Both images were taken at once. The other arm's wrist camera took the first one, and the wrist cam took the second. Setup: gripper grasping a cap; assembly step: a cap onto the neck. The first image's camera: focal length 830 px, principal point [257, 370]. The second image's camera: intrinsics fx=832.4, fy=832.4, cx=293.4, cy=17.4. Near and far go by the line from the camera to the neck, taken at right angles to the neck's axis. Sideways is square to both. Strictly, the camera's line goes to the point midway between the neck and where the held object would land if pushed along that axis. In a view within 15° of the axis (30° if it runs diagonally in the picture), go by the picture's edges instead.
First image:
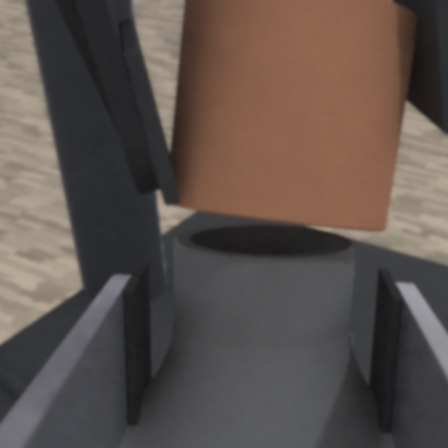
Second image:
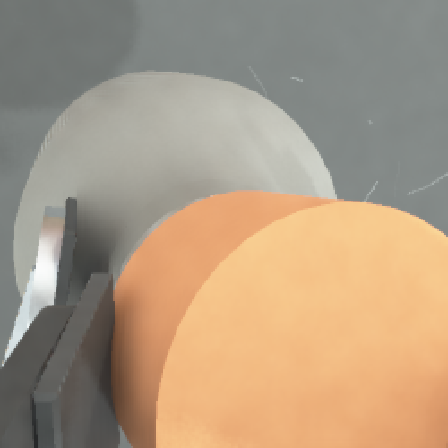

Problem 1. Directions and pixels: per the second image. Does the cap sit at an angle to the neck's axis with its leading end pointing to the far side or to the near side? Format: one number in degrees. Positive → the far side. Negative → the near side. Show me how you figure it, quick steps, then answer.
Leading end at [245, 335]
30 mm back along its center line: [347, 401]
If it were straight, that would be at [313, 445]
The difference has a component of 12.1 px to the near side
At about 10.91 px/mm, that's 12.1 / 10.91 = 1.1 mm
Its back end leans asin(1.1 / 30) = 2° that way, so its leading end points to the far side
So: 2
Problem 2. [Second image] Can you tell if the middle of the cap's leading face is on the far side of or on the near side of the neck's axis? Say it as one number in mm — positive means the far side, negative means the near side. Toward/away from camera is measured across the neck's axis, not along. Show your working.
The second image: leading end at [245, 335], neck at [228, 310]
The first image: leading end at [275, 216], neck at [264, 239]
Let g be the gap along the axis, d the offset away from the second image's camera, and s the offset to the right in the second image
s ≈ 0.2 mm
In the second image it looks 3.5 mm out along the axis: 0.33 g + 0.94 d = 3.5
In the first image it looks 3.6 mm out along the axis: 0.98 g - 0.15 d + 0.12 s = 3.6
Solving: g = 4.0 mm, d = 2.3 mm
So: 2.3
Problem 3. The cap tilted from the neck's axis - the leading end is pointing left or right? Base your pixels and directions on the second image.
left
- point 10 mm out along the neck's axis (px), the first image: [266, 175]
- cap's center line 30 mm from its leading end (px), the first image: [300, 13]
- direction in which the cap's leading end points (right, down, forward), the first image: [-0.12, 0.97, 0.22]
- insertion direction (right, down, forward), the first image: [-0.03, 0.94, 0.34]
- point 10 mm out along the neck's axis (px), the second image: [243, 336]
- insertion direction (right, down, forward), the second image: [-0.25, 0.05, 0.97]
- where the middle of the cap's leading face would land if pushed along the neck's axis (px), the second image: [239, 325]
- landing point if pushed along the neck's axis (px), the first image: [274, 241]
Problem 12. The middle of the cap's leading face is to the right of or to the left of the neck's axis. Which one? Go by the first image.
right
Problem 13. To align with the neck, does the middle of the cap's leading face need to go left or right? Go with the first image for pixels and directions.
left
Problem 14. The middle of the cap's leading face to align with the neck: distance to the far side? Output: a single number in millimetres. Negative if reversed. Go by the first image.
1.7
